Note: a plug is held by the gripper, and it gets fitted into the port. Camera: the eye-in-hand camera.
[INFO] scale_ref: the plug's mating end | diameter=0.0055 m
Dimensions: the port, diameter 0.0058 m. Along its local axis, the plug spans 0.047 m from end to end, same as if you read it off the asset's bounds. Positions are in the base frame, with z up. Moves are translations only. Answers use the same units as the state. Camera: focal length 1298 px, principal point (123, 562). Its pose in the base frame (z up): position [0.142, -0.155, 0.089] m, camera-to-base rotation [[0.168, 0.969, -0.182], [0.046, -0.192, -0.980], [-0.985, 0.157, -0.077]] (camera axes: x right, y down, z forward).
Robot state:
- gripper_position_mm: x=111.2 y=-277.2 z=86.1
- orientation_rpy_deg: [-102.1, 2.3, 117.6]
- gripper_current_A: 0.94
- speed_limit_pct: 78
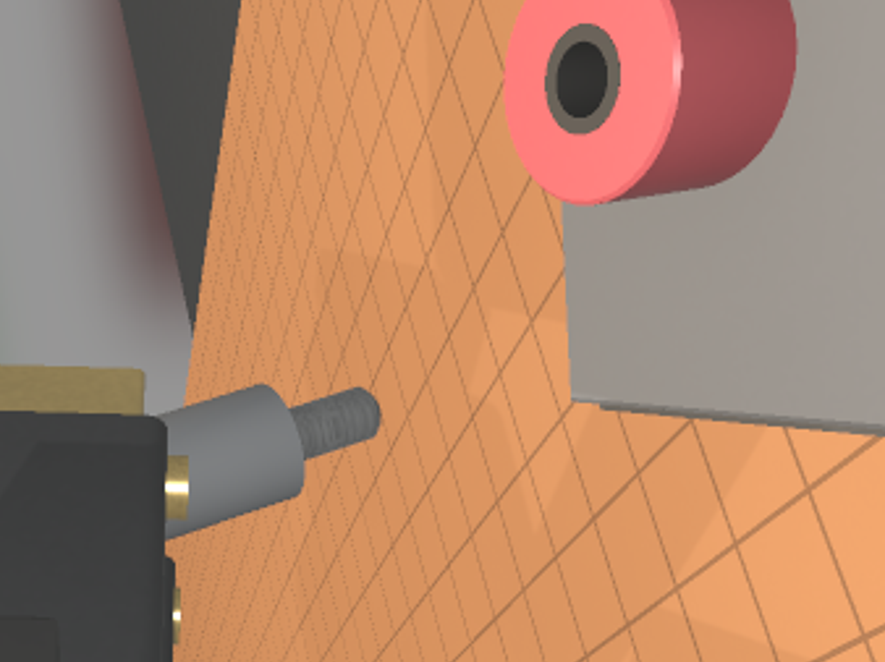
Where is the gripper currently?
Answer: x=111.2 y=-277.2 z=86.1
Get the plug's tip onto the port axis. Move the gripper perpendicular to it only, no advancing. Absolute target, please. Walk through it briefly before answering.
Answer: Now at x=111.2 y=-277.2 z=86.1
Move by x=-14.2 y=35.1 z=-8.0
x: 111.2 - 14.2 = 97.0
y: -277.2 + 35.1 = -242.1
z: 86.1 - 8.0 = 78.1
Final answer: x=97.0 y=-242.1 z=78.1
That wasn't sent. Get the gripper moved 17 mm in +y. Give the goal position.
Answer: x=111.2 y=-260.2 z=86.1
